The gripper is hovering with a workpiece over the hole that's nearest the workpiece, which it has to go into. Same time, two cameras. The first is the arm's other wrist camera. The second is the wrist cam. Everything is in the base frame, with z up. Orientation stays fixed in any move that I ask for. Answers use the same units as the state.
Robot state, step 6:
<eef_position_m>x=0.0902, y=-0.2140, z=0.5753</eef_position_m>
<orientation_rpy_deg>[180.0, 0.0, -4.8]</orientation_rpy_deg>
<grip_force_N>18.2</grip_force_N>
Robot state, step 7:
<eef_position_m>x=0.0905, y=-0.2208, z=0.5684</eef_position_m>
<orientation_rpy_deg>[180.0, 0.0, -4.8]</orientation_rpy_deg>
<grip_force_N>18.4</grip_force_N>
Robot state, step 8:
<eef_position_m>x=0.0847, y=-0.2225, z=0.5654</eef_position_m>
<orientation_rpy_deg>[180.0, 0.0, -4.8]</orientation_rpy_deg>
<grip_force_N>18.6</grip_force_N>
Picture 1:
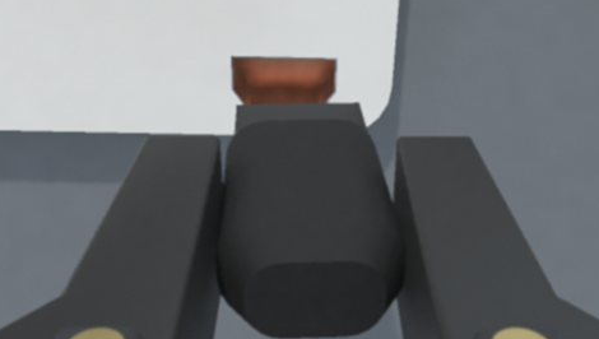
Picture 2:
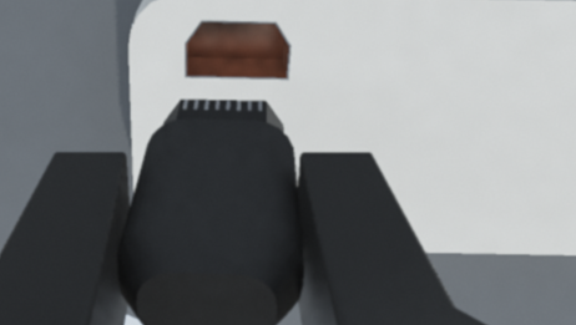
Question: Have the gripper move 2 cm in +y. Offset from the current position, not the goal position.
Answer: x=0.0000, y=0.0200, z=0.0000
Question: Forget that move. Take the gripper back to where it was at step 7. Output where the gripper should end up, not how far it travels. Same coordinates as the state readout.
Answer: x=0.0905, y=-0.2208, z=0.5684
